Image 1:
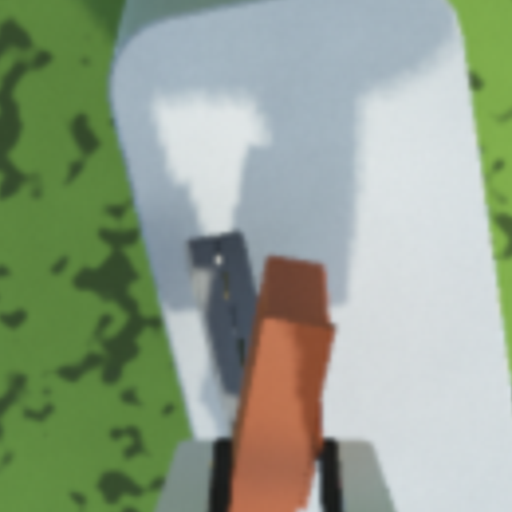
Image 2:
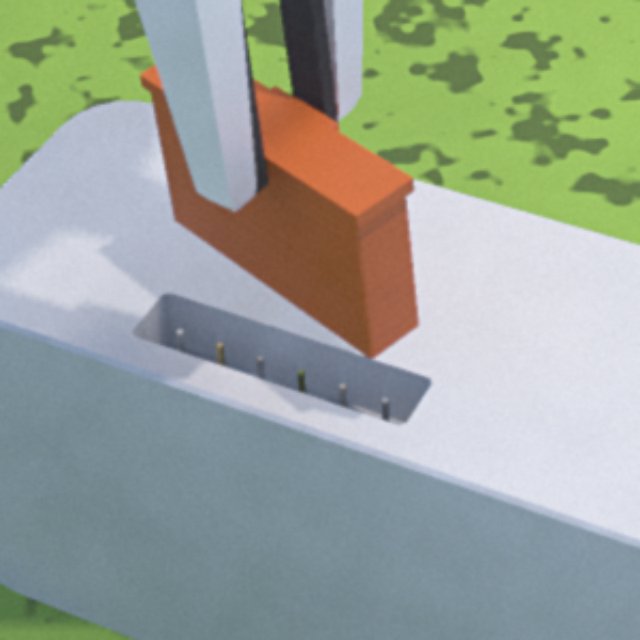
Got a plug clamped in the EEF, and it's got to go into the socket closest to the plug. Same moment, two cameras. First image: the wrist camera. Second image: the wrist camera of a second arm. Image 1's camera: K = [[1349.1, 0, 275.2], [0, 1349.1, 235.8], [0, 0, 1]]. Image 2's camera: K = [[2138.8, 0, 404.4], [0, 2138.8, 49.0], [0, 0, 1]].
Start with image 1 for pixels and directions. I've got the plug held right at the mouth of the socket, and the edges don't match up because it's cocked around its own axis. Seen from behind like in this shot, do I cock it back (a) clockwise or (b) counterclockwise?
b
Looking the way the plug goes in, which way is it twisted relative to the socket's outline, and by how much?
Clockwise, 21°
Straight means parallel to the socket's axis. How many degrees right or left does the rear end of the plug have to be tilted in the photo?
3° right.
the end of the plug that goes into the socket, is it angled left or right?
right
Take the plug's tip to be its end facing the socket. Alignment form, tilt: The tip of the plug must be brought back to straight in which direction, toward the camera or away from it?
The tip must be brought back 3° toward the camera.
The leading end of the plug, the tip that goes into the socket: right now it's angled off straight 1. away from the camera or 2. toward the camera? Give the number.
1
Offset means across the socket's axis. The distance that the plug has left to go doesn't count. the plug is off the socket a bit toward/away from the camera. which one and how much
toward, 0.7 mm
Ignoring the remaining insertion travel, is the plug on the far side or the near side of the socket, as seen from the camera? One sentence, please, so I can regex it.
It is on the near side.
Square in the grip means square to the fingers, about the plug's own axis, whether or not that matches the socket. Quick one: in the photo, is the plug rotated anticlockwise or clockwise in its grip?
It's rotated clockwise in its grip.
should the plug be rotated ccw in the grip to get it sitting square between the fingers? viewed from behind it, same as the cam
yes
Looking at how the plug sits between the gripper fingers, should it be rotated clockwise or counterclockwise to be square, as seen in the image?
Counterclockwise
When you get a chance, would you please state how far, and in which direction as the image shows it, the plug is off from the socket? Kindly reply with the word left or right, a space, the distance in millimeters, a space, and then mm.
right 4.6 mm
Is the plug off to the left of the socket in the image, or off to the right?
It's off to the right.
